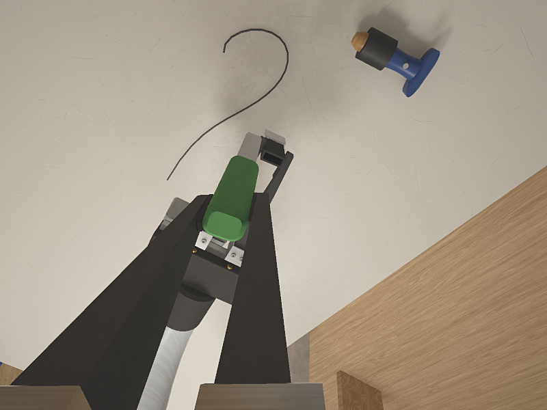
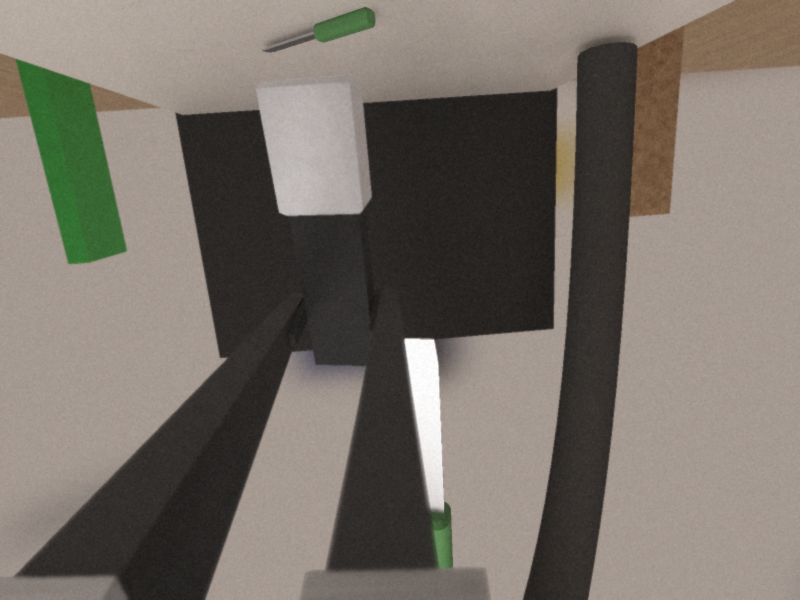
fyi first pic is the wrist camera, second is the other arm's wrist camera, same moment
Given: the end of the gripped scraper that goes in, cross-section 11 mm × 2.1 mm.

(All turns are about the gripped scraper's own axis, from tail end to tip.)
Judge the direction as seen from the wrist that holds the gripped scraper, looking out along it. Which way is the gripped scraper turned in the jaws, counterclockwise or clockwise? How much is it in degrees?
Clockwise, 25°

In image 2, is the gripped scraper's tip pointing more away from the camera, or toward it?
Toward

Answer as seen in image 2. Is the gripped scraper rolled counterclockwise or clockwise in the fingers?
Counterclockwise
